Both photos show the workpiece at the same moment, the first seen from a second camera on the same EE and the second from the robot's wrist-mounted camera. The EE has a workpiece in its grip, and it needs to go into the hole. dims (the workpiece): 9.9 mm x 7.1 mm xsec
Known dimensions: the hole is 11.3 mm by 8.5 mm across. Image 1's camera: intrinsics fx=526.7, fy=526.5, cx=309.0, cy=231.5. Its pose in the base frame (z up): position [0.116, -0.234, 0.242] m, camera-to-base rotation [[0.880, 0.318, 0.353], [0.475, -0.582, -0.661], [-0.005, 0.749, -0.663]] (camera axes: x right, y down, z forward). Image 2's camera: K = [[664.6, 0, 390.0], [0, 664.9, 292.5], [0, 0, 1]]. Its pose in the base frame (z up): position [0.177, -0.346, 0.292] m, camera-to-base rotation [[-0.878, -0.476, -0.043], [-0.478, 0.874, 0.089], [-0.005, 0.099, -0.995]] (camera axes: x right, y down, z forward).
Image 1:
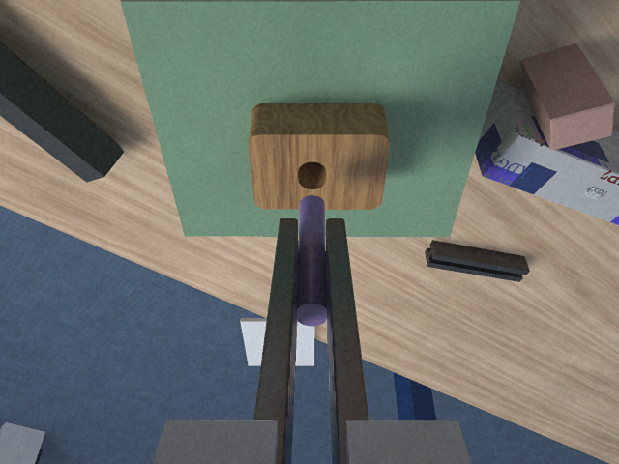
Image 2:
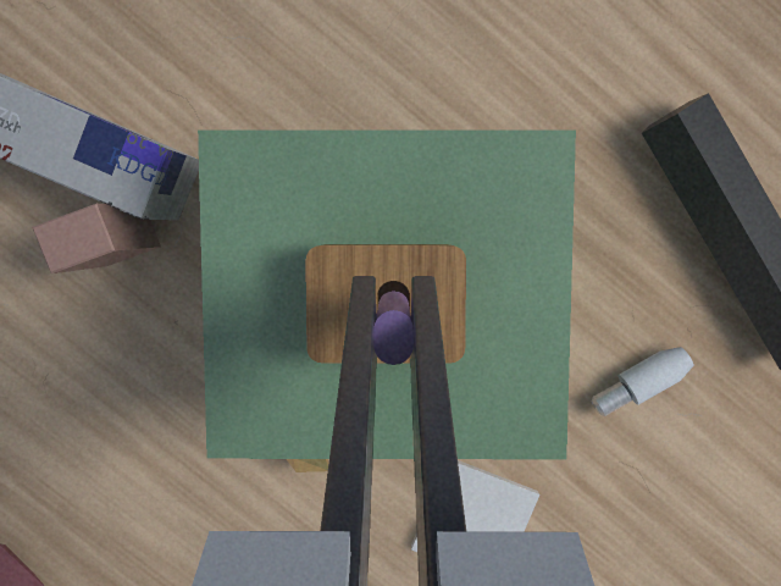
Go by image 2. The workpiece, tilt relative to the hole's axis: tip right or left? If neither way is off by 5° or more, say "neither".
neither

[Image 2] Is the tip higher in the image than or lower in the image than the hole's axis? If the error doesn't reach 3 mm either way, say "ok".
ok
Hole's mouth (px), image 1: [312, 176]
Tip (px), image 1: [312, 207]
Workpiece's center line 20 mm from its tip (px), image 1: [311, 263]
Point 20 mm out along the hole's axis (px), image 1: [312, 225]
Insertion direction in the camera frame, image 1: [0.00, -0.75, 0.66]
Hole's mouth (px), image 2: [393, 302]
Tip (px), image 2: [393, 312]
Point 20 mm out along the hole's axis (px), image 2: [393, 313]
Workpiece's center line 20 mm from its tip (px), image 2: [393, 325]
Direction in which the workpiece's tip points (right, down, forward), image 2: [0.00, -0.10, 1.00]
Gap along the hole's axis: 14 mm
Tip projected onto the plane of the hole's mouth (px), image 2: [393, 305]
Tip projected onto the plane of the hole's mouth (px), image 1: [312, 174]
